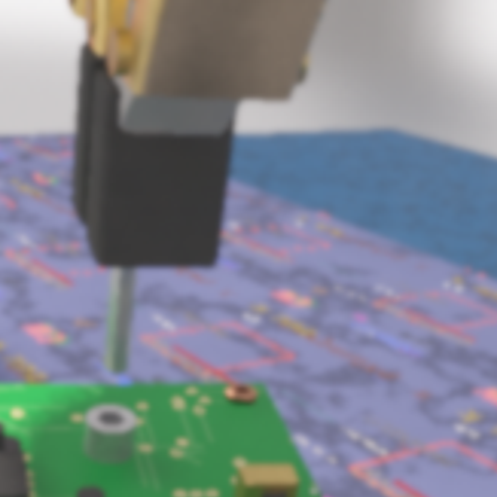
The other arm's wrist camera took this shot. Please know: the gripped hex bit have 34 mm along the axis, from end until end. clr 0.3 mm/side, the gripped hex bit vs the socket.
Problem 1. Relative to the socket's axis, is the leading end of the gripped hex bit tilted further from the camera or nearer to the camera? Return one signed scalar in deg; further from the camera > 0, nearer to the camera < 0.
0

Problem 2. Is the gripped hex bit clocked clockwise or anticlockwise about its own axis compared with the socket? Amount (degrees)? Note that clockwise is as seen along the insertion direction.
Unclear from this view: probably between 12° clockwise and 41° anticlockwise. A closer look or another angle would help.

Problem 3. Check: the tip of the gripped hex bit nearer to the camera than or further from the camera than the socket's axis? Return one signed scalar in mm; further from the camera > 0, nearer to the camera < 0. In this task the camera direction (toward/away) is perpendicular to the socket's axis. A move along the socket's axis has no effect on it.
-1
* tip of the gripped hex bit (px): (116, 369)
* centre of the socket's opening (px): (111, 418)
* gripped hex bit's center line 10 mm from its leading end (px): (121, 302)
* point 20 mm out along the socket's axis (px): (121, 288)
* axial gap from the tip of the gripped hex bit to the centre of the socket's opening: 8 mm
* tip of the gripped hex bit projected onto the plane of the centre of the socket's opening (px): (111, 422)
